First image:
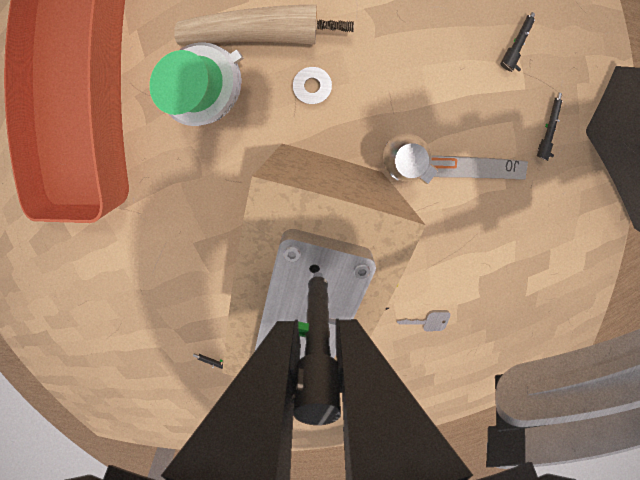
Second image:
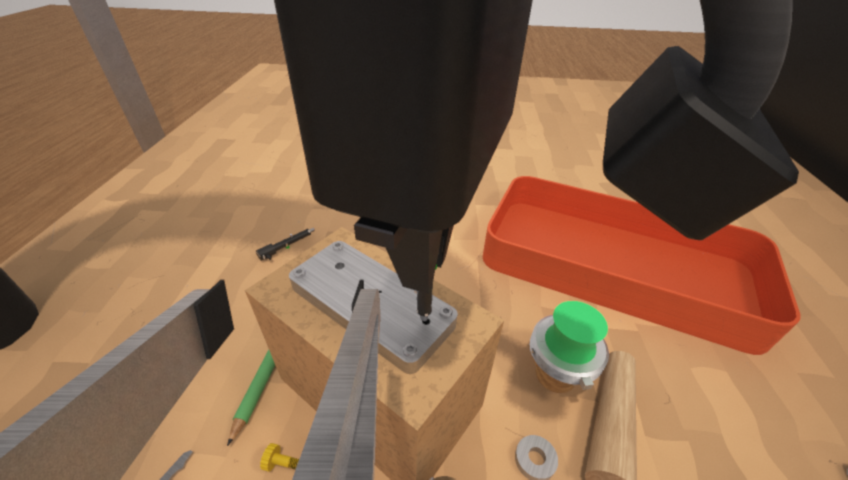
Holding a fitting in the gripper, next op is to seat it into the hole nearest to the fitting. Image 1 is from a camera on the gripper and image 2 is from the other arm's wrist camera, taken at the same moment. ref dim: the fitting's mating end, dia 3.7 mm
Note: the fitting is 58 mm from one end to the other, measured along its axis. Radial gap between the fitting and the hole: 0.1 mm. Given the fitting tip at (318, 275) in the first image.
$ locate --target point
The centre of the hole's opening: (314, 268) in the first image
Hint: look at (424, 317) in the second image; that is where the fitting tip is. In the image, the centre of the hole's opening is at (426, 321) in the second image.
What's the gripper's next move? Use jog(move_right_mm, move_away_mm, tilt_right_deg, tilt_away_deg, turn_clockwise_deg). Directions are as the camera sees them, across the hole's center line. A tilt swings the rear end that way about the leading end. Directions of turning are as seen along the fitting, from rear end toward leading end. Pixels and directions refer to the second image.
jog(1.1, 1.1, 0, 0, 0)
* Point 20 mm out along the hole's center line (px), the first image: (313, 300)
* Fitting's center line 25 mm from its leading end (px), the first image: (317, 320)
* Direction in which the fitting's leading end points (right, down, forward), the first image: [0.00, -0.45, 0.89]
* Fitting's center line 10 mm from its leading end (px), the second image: (424, 304)
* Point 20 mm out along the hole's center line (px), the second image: (427, 293)
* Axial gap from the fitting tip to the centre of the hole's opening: 4.0 mm
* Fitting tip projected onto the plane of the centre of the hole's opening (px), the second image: (423, 323)
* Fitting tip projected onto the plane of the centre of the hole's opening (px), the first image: (318, 270)
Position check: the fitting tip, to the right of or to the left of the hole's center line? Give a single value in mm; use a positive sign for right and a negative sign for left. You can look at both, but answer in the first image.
1.4
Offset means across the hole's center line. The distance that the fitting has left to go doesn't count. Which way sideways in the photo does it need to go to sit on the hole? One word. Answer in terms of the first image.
left
